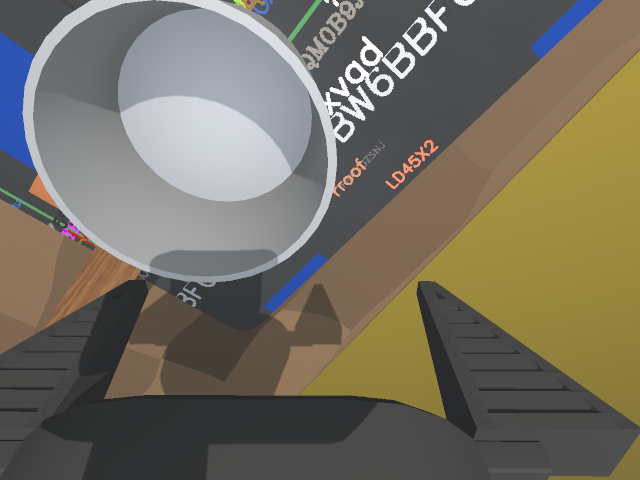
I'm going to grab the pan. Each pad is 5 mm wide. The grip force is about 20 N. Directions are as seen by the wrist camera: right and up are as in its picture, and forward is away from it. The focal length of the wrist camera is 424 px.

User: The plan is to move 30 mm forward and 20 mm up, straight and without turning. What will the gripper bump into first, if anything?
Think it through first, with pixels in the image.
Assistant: Path of the gripper's tip: [282, 286] to [289, 223]
Height above the table: 123 mm to 86 mm
Nothing is in the way.
Answer: Nothing

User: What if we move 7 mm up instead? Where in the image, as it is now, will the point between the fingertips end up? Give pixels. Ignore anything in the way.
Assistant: [282, 264]

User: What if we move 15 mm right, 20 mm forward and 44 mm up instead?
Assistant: [333, 151]

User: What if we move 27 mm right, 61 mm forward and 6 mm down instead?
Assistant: [356, 286]

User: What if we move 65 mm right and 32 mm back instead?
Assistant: [568, 302]
